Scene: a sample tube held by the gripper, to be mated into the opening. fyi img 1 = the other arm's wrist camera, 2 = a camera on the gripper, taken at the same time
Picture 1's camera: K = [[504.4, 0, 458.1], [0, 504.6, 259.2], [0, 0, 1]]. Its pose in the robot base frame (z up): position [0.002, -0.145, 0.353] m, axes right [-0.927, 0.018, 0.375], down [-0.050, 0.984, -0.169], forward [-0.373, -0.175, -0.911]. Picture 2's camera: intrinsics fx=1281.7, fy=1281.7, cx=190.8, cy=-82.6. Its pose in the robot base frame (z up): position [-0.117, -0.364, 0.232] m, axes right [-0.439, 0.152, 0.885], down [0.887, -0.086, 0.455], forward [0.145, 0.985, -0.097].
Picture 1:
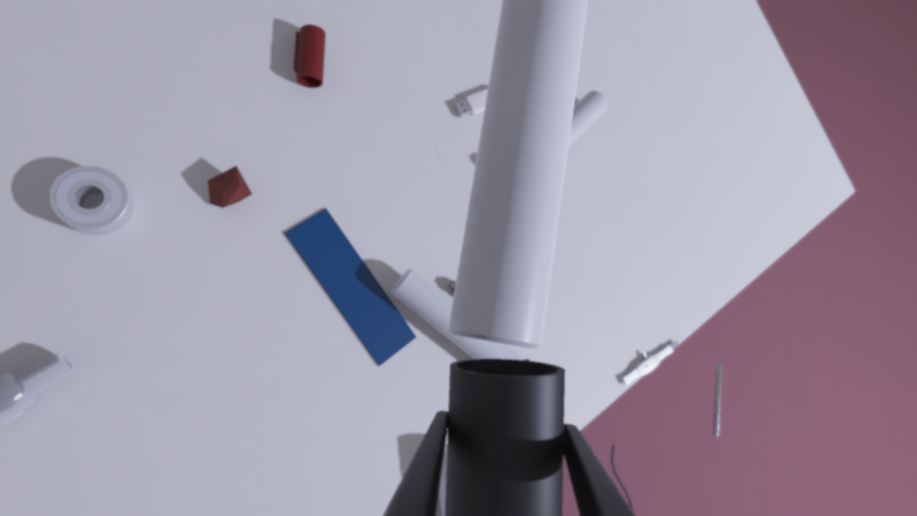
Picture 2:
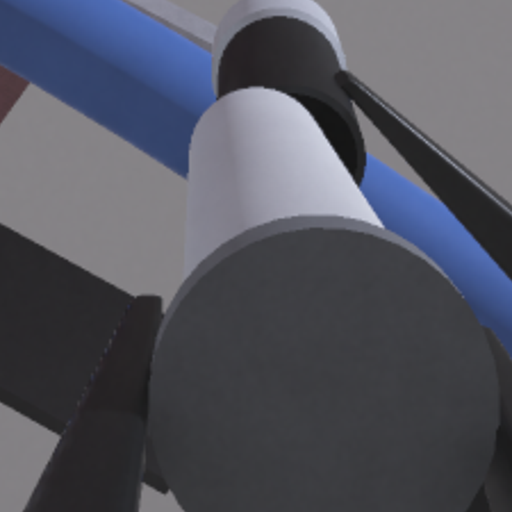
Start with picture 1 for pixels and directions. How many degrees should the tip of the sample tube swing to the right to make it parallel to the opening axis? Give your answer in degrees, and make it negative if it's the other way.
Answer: 7
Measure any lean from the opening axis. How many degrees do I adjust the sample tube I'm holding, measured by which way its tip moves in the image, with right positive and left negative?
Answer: 7°
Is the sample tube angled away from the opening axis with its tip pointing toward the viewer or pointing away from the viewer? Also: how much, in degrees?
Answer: 7° toward
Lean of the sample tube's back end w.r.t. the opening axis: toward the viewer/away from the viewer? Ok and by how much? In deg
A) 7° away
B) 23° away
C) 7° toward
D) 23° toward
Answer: A
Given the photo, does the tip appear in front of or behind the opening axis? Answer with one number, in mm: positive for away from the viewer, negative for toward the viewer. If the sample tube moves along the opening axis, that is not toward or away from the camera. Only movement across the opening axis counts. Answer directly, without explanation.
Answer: 6
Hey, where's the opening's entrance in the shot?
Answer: (506, 366)
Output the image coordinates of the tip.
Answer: (493, 341)
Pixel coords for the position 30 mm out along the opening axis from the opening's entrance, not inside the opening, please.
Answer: (510, 239)
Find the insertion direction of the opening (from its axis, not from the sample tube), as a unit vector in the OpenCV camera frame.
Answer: [-0.03, 1.00, -0.05]
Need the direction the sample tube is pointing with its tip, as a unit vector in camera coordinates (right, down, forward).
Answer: [-0.16, 0.97, -0.16]
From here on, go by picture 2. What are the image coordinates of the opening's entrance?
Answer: (289, 158)
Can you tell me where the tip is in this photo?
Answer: (256, 154)
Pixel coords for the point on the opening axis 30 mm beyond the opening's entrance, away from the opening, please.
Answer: (298, 222)
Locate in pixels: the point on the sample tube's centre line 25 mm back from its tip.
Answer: (263, 180)
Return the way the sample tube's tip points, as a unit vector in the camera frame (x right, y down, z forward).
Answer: [0.01, 0.02, 1.00]
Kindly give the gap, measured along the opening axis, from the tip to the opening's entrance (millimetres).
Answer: 5
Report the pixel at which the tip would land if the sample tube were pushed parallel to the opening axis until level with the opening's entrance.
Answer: (255, 144)
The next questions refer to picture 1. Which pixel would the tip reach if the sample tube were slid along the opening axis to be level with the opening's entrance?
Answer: (493, 362)
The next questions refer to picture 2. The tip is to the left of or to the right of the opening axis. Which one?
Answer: Left
